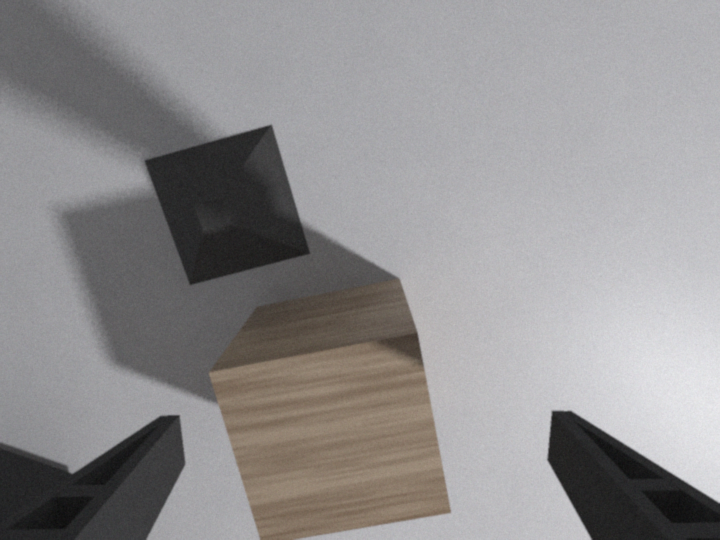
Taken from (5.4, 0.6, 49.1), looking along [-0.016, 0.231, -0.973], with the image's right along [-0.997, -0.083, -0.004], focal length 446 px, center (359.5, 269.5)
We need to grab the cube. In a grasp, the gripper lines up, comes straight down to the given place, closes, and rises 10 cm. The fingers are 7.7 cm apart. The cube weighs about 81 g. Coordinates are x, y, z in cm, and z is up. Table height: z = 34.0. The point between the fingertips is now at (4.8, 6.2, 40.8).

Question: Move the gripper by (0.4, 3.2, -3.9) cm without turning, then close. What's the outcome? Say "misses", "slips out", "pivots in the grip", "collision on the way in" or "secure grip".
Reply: secure grip

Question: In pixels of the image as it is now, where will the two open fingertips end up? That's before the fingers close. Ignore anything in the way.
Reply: (220, 452) and (467, 449)

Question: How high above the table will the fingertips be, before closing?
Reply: 2.8 cm

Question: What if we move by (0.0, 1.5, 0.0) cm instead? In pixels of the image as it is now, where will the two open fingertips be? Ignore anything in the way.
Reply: (183, 498) and (537, 494)

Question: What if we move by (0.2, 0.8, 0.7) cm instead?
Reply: (160, 497) and (548, 493)

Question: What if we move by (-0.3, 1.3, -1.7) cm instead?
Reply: (222, 446) and (526, 443)

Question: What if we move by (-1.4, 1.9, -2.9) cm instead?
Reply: (271, 441) and (542, 438)

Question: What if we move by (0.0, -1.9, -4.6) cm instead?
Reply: (241, 293) and (498, 290)

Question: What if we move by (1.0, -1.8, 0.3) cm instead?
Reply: (123, 360) and (518, 355)
